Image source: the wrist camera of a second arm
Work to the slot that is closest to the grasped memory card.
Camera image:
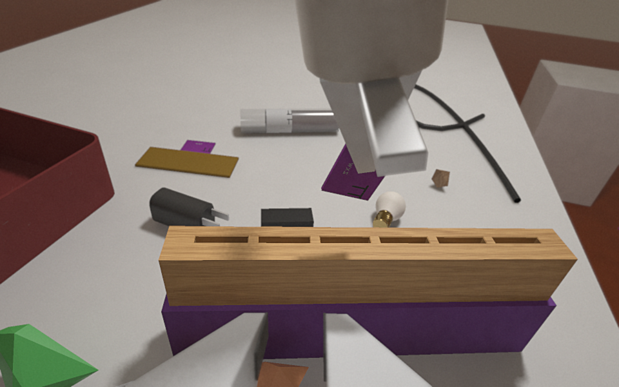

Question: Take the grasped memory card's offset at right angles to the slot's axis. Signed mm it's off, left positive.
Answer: 4.1 mm

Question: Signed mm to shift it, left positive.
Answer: -4.1 mm

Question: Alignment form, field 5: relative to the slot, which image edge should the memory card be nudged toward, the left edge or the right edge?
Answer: Right edge

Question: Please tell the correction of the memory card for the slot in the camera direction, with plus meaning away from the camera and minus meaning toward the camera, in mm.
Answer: +1.2 mm

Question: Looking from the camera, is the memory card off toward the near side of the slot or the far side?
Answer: Near side

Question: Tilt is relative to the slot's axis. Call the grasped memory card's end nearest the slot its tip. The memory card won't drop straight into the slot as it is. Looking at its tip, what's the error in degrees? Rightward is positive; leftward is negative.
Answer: -17°

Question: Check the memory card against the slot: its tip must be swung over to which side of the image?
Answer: Right

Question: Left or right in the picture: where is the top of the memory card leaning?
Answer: Right

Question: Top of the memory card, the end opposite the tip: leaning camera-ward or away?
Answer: Camera-ward

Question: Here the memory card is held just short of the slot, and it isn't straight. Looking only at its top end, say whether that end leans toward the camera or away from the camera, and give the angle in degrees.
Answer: Toward the camera, 5°

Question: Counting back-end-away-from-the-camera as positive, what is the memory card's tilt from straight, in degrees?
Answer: -5 degrees
